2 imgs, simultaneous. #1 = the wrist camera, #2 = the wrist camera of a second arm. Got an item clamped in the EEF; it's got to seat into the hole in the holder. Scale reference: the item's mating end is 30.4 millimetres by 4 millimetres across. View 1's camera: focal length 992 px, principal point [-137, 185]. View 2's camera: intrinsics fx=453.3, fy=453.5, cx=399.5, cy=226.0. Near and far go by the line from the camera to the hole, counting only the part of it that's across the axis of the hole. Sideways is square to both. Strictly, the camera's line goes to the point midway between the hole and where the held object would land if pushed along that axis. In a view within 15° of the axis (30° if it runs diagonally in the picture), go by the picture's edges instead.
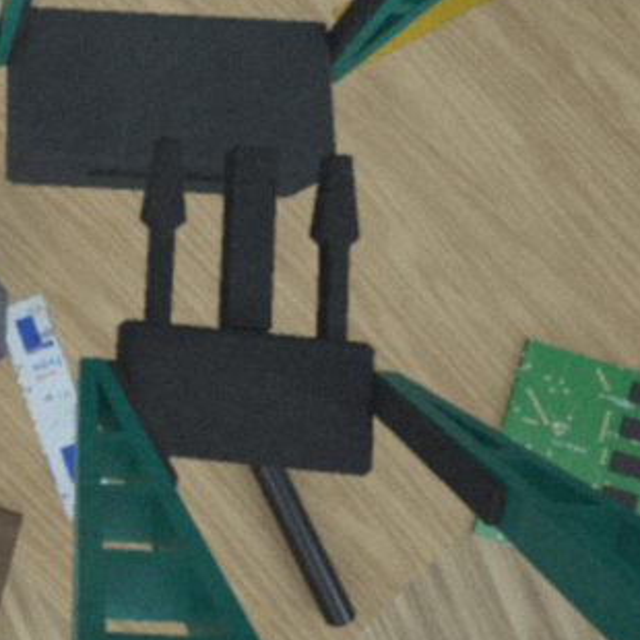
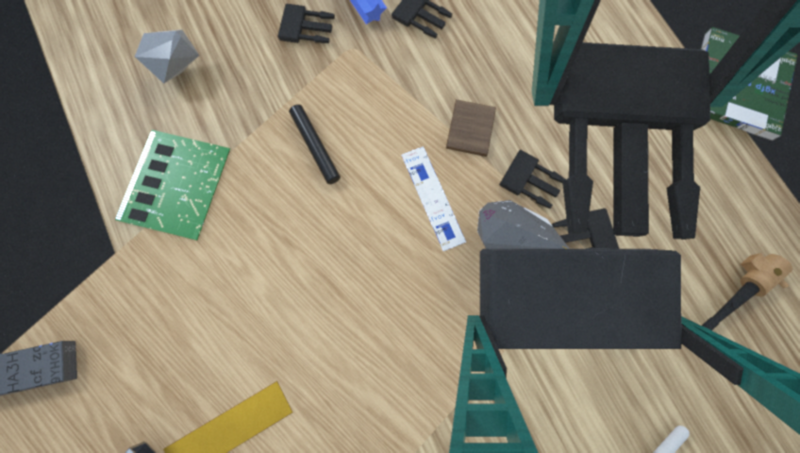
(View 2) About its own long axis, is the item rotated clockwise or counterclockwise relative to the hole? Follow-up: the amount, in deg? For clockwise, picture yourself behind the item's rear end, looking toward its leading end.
1 degree counterclockwise
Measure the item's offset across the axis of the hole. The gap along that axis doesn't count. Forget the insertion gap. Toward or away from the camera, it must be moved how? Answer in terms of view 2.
Away from the camera
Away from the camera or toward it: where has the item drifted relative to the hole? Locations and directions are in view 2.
Toward it
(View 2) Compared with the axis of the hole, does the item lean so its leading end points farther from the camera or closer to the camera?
closer
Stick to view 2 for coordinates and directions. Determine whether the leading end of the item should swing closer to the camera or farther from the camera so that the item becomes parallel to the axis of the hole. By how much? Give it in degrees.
6 degrees farther
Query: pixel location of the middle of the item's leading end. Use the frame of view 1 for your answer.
[251, 148]
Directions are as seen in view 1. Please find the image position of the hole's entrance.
[176, 176]
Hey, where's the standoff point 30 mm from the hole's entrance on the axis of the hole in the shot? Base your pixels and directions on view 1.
[181, 347]
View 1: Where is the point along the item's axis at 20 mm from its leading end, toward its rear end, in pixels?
[245, 287]
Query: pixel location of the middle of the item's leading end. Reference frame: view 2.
[630, 235]
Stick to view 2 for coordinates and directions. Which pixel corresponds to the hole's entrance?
[573, 249]
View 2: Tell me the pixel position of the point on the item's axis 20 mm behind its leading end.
[630, 149]
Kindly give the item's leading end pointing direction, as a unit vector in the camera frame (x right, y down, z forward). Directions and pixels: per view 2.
[-0.05, 0.99, -0.11]
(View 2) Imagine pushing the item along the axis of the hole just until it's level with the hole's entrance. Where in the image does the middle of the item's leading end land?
[630, 255]
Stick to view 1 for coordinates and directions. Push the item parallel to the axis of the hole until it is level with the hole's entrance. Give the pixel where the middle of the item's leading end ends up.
[250, 118]
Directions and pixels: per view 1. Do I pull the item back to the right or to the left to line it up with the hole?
left
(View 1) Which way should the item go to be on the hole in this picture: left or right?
left
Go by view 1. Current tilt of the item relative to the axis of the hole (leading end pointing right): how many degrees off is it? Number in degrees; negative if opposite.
5
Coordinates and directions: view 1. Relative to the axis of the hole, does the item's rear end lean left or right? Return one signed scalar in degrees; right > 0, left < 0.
-5
